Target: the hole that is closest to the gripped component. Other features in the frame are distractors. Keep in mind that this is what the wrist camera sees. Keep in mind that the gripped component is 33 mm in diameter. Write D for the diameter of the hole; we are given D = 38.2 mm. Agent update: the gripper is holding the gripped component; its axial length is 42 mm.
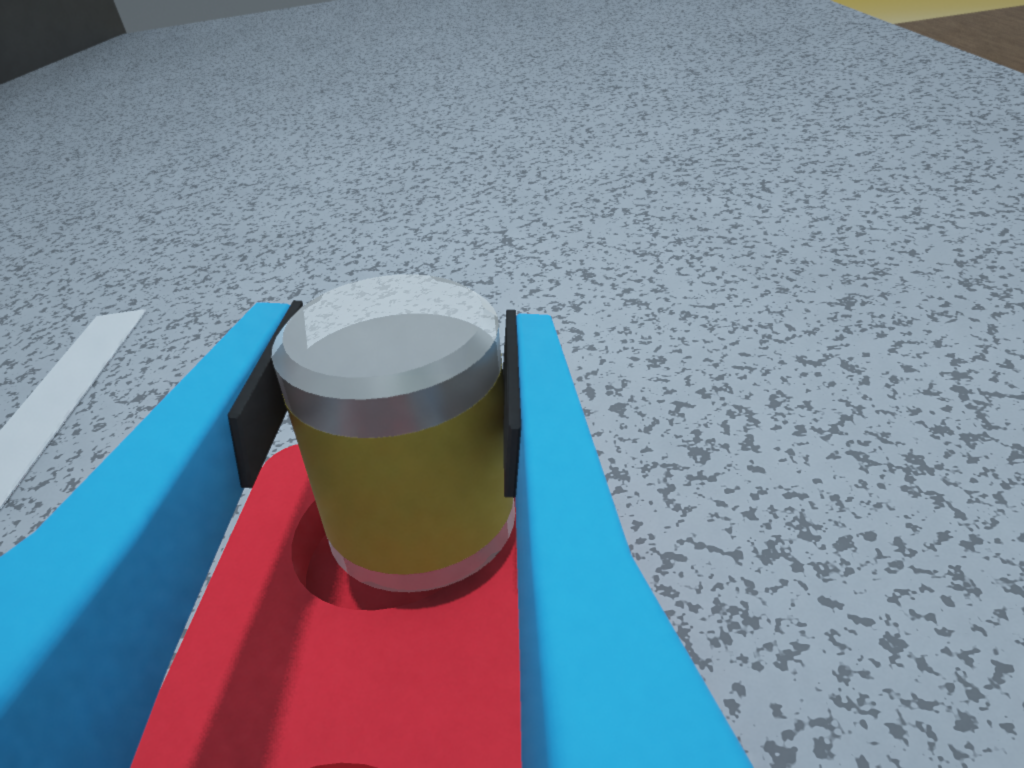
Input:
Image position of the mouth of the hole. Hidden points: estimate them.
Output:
[392, 524]

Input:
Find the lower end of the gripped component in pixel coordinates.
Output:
[423, 523]

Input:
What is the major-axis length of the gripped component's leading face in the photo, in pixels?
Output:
164 px

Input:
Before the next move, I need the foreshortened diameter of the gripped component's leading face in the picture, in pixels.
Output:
117 px

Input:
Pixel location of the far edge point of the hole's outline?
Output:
[375, 462]

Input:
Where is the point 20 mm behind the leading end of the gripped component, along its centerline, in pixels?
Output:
[406, 437]

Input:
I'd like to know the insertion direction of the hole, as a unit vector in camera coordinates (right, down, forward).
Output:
[0.14, 0.81, 0.57]

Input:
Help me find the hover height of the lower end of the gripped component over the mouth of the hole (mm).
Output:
4 mm

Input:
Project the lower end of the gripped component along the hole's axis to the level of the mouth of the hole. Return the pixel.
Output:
[428, 539]

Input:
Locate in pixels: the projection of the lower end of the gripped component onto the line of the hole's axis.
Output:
[387, 509]

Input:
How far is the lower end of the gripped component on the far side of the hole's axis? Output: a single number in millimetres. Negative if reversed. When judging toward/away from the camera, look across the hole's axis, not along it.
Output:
-7

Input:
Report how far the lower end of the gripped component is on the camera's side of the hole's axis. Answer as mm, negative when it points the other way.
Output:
7

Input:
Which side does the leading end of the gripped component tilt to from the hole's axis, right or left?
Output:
left

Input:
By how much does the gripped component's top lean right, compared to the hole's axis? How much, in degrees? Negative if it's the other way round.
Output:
3
